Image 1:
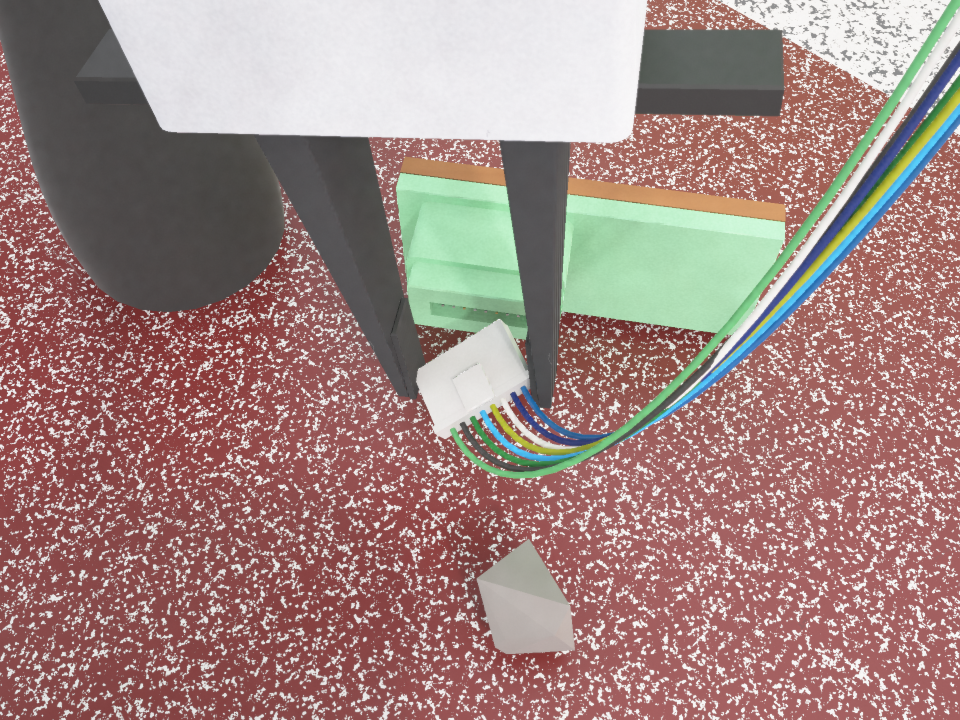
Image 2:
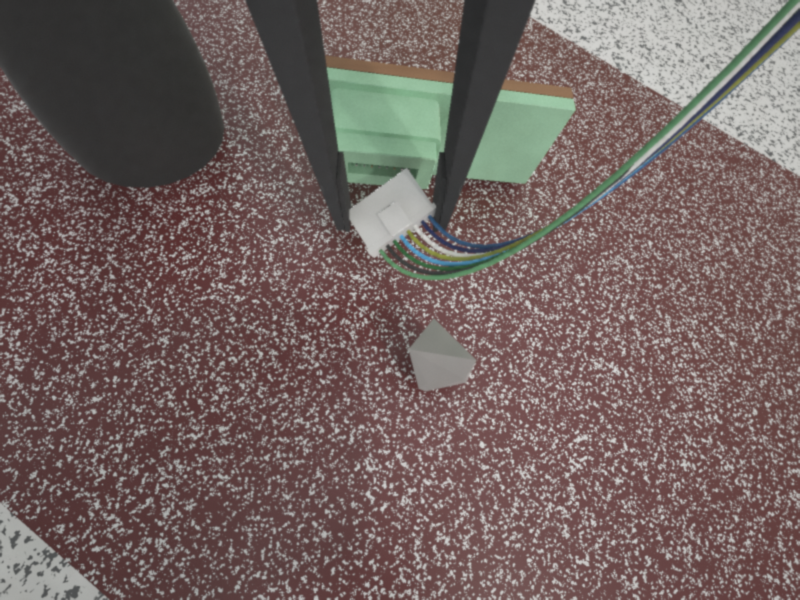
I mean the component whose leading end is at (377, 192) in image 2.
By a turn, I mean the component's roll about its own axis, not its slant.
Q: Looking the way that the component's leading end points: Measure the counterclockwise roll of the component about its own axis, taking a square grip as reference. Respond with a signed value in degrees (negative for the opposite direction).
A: 16
